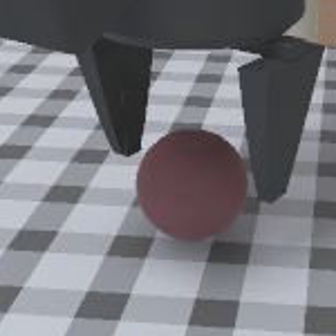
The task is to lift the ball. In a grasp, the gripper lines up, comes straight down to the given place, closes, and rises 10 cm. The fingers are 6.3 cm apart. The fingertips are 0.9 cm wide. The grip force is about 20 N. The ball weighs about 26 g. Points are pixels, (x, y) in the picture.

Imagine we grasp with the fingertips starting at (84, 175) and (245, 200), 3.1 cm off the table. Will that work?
No.
